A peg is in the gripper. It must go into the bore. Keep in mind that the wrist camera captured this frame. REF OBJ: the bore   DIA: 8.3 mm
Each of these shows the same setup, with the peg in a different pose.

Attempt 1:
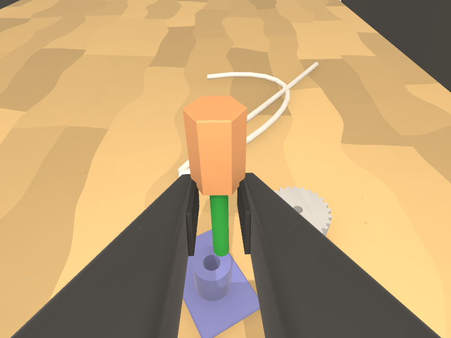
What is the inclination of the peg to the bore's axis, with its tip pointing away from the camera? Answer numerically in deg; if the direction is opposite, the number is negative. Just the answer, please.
-4

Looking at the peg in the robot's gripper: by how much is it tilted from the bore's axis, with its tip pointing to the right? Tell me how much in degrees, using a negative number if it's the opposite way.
1

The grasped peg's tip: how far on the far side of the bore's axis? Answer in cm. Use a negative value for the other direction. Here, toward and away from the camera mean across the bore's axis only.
0.6

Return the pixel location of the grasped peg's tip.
x=221, y=249

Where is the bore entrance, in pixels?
x=211, y=262

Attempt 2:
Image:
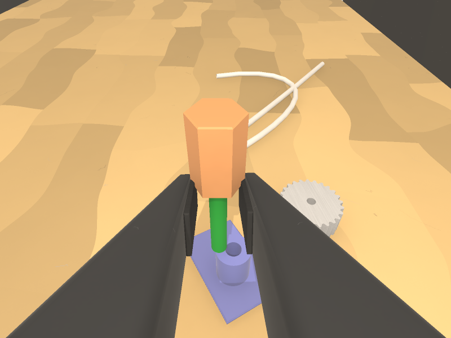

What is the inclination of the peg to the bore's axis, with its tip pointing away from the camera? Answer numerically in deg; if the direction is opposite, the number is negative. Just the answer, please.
0

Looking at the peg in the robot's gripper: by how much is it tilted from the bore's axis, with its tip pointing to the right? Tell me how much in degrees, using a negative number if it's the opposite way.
0

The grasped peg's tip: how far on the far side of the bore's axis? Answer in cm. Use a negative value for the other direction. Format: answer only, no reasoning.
-0.1

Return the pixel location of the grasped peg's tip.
x=219, y=246

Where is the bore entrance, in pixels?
x=233, y=249

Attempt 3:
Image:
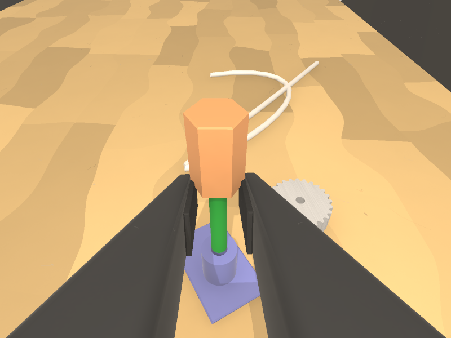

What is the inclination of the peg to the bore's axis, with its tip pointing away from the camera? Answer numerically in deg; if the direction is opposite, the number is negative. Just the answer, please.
0

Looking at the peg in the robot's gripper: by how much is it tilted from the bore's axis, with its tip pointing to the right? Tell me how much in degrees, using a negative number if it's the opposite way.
0

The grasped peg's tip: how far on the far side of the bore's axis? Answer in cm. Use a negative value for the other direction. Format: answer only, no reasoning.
0.0

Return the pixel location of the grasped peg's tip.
x=219, y=246

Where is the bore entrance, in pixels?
x=219, y=248

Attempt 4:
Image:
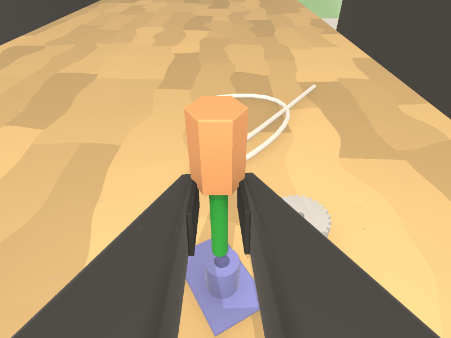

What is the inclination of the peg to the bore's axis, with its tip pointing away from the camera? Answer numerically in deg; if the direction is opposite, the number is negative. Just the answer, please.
0

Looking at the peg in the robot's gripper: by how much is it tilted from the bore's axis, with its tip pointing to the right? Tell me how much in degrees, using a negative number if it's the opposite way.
0

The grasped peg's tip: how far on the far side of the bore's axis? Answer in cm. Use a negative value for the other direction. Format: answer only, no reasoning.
-0.2

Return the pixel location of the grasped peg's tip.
x=219, y=250

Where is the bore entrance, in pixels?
x=221, y=260

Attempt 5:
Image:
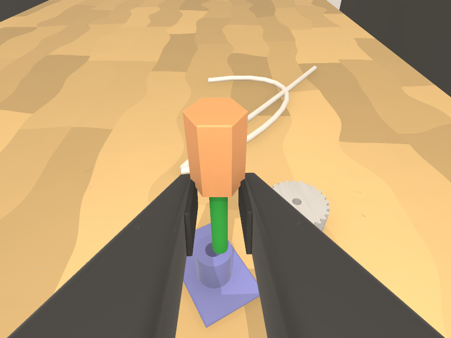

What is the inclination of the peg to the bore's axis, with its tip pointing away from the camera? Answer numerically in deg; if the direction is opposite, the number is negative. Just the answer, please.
1

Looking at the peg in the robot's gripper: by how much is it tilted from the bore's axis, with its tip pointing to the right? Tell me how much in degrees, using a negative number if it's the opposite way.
0

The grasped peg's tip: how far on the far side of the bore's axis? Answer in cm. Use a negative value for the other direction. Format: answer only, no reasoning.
0.1

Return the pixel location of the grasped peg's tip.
x=220, y=247

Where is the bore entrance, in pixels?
x=213, y=249

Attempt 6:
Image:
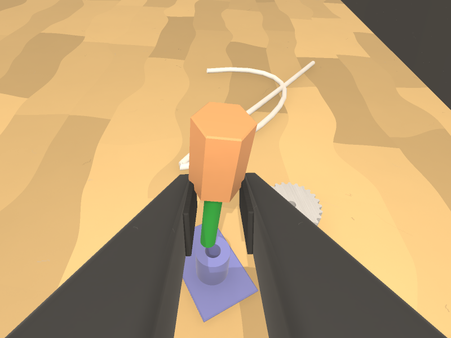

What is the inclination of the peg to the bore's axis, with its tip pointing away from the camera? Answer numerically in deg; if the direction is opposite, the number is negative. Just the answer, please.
3

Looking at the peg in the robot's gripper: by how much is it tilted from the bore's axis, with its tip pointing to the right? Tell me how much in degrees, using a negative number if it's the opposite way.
-3

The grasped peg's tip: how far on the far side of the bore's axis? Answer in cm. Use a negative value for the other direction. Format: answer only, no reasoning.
0.1

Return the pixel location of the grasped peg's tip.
x=207, y=240

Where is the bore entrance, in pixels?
x=212, y=250

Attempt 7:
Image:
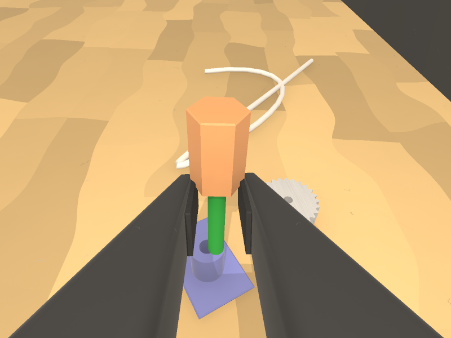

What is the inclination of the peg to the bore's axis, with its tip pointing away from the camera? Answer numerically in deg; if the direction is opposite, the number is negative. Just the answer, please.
-3

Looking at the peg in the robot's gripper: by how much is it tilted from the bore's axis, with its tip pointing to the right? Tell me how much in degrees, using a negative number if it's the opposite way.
-1

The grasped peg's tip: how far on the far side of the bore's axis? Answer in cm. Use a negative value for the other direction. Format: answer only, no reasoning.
-0.5

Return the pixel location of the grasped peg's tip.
x=215, y=248

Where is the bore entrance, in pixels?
x=207, y=246

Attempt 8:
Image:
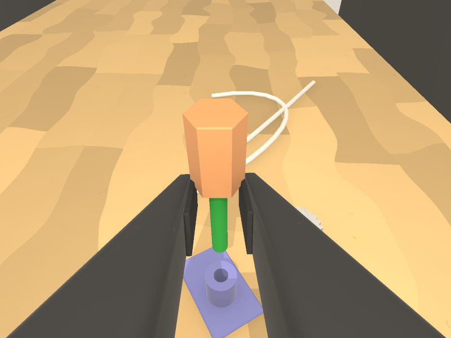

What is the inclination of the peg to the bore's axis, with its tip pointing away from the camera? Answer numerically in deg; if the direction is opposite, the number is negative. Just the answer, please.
0

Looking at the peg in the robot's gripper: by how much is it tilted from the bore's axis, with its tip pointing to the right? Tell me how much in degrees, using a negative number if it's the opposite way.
0

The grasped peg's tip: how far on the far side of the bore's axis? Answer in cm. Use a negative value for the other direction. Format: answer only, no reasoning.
0.0

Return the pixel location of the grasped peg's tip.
x=219, y=246

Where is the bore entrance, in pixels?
x=220, y=275
